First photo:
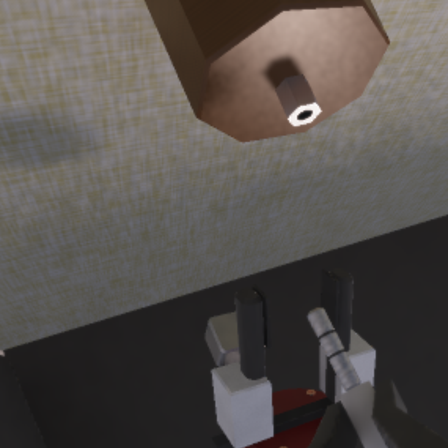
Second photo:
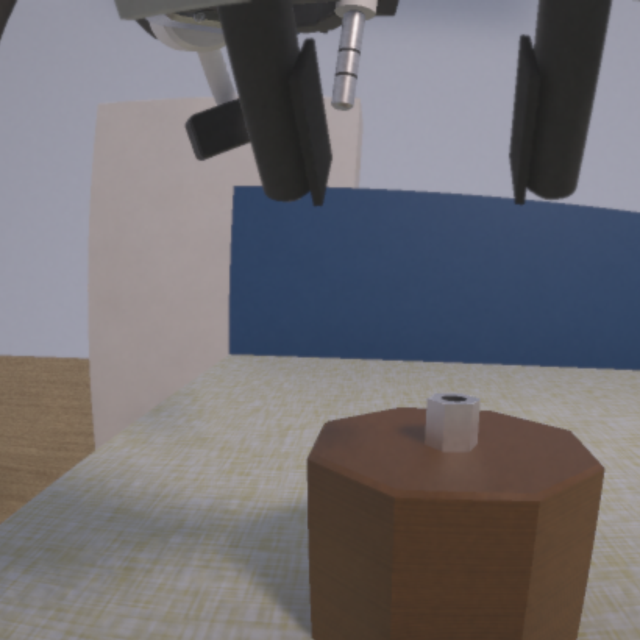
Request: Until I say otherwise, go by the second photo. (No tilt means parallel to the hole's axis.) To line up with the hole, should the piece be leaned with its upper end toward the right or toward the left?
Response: Its upper end should be leaned toward the left.

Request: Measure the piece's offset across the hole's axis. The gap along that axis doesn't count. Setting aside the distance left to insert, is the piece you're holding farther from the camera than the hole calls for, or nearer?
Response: Farther

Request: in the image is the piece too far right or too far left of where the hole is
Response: too far left
